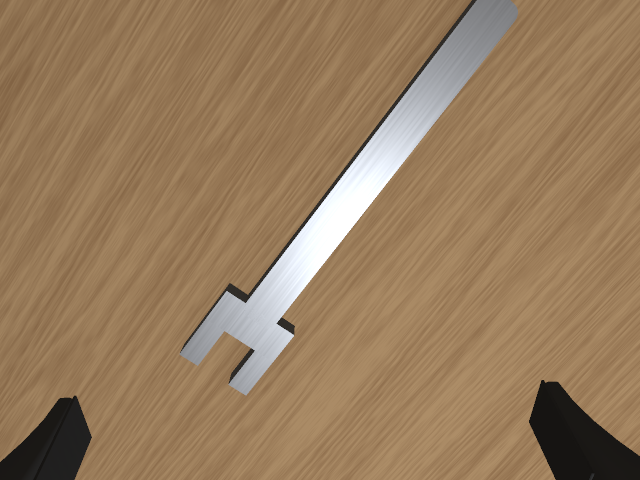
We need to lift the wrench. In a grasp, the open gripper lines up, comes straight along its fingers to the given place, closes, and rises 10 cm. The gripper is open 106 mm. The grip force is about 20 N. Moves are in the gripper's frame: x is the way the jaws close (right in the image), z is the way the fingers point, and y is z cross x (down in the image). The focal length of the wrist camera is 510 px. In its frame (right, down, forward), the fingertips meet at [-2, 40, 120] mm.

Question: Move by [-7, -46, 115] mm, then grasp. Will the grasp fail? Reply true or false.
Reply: true

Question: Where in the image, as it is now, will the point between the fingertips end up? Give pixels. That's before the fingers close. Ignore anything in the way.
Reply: [285, 84]

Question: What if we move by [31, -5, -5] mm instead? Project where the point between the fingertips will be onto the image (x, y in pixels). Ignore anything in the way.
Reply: [448, 407]
